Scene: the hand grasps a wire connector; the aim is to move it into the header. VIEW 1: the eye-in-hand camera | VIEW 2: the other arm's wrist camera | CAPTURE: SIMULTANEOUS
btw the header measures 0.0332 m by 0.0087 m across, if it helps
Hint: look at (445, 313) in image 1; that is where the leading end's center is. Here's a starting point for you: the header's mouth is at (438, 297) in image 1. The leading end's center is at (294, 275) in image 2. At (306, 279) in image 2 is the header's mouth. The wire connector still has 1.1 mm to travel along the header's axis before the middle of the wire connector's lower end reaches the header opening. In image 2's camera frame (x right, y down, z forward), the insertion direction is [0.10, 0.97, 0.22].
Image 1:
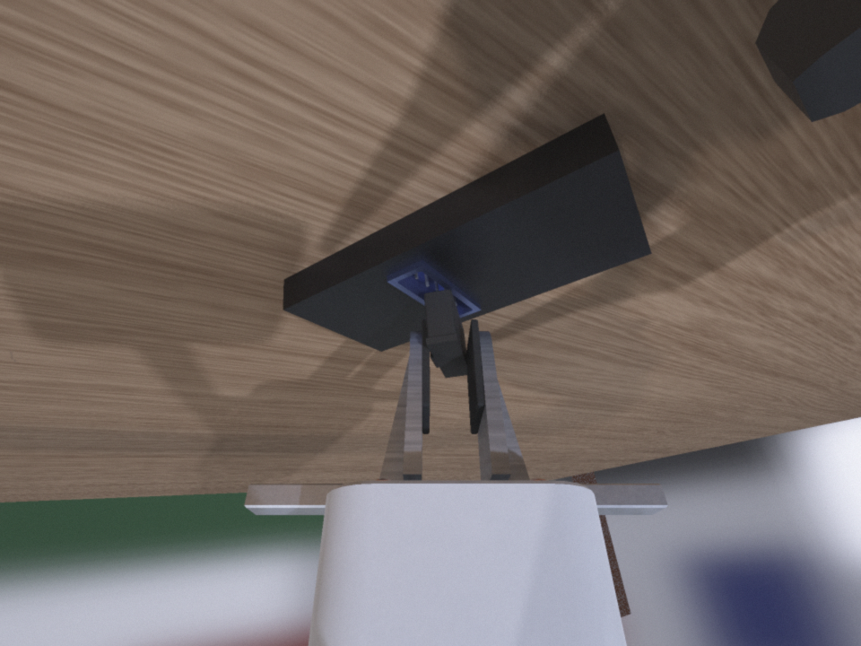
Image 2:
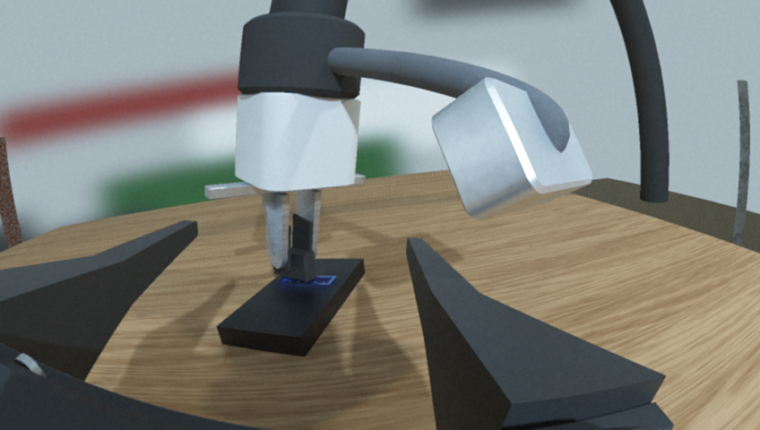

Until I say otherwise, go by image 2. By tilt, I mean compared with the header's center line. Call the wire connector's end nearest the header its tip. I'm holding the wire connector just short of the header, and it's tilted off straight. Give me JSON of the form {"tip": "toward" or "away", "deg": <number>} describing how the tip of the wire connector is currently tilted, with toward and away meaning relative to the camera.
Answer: {"tip": "toward", "deg": 2}
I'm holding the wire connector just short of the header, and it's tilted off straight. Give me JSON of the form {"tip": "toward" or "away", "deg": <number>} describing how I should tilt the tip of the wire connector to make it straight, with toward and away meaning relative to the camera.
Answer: {"tip": "away", "deg": 2}
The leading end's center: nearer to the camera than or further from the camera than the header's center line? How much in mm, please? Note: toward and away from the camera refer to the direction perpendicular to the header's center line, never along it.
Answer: 7.3 mm further
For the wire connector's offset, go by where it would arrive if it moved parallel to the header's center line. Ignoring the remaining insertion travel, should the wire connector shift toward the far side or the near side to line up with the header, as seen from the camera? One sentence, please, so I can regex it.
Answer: It should shift toward the near side.
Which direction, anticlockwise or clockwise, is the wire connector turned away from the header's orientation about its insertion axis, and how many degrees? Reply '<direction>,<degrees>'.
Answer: clockwise,21
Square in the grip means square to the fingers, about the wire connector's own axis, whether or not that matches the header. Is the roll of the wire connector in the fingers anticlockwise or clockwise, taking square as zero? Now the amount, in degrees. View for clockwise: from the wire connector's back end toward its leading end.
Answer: 12 degrees anticlockwise
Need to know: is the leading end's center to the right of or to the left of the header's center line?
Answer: Left
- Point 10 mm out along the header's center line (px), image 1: (442, 325)
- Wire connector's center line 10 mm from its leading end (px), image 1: (448, 340)
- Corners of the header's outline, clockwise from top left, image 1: (396, 282), (421, 271), (473, 310), (451, 318)
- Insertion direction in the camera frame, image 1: [-0.11, -0.90, 0.43]
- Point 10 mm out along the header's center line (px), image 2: (303, 264)
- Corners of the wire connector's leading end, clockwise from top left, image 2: (273, 274), (283, 270), (317, 277), (307, 282)
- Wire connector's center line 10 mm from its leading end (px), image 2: (292, 261)
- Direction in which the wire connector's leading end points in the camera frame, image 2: [0.10, 0.98, 0.19]
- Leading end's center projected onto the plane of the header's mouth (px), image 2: (294, 277)
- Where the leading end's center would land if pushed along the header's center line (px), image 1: (445, 310)
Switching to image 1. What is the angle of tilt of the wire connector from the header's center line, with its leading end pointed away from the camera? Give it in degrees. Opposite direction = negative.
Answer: -1
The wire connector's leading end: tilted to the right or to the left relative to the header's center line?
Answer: Right
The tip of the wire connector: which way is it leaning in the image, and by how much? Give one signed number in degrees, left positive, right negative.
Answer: -2°
